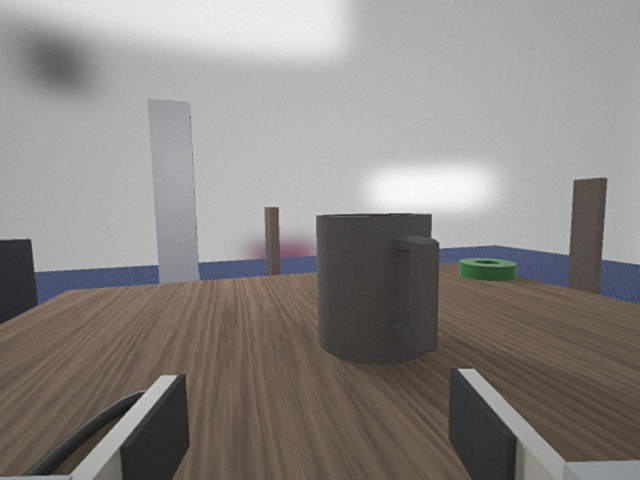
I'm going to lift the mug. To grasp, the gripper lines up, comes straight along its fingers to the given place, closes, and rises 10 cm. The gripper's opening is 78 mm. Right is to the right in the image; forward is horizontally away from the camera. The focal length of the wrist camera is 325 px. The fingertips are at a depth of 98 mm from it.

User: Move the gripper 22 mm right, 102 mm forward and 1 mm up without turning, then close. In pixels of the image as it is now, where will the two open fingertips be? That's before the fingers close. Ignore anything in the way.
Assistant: (291, 303) and (418, 301)

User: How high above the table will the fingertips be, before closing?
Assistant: 41 mm

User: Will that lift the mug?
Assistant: No.

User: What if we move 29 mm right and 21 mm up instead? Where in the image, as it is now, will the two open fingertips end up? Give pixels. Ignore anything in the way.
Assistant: (284, 341) and (549, 335)

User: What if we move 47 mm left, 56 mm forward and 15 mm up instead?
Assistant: (134, 307) and (302, 304)

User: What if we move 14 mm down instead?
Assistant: (191, 454) and (447, 447)
